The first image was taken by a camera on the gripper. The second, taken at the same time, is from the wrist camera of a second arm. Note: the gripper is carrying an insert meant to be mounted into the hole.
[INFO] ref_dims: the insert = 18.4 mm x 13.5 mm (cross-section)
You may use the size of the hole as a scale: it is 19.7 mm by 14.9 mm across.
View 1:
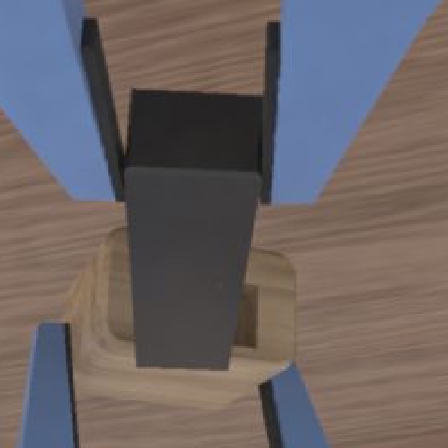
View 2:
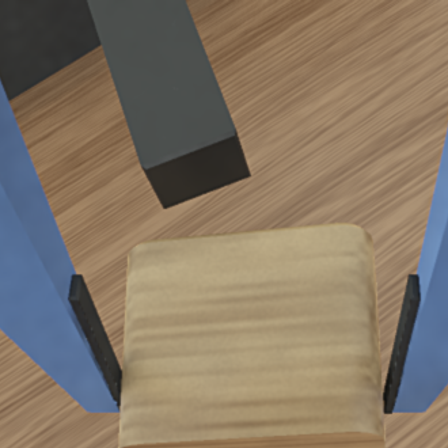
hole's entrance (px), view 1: (216, 310)
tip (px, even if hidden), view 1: (183, 338)
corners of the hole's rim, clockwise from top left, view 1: (176, 272), (258, 285), (257, 348), (172, 336)
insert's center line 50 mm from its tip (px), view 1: (190, 228)
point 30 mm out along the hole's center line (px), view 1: (270, 264)
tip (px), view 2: (199, 173)
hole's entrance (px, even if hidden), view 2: (269, 256)
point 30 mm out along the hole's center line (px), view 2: (268, 126)
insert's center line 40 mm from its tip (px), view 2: (146, 26)
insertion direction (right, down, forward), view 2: [0.02, 0.95, -0.30]
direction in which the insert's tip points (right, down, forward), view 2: [0.32, 0.88, -0.36]
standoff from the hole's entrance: 12 mm
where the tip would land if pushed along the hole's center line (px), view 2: (198, 230)
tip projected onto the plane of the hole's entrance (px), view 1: (165, 354)
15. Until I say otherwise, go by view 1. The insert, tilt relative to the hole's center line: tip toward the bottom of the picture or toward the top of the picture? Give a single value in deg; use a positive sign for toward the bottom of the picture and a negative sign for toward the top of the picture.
3
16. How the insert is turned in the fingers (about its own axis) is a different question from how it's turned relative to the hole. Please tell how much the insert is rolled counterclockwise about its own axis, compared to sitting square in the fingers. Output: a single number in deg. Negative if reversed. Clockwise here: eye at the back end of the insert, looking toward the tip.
0
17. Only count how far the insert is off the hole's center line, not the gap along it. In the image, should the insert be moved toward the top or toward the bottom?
Top
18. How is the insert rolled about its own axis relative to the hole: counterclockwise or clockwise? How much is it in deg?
0°
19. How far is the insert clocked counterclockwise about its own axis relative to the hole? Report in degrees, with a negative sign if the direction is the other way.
0
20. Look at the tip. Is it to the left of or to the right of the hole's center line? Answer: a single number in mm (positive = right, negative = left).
-12
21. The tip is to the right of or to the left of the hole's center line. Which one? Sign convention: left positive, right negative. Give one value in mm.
12
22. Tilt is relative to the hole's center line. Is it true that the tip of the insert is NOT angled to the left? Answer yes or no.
yes
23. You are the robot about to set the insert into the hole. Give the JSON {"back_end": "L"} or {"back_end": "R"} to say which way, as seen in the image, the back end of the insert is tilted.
{"back_end": "L"}
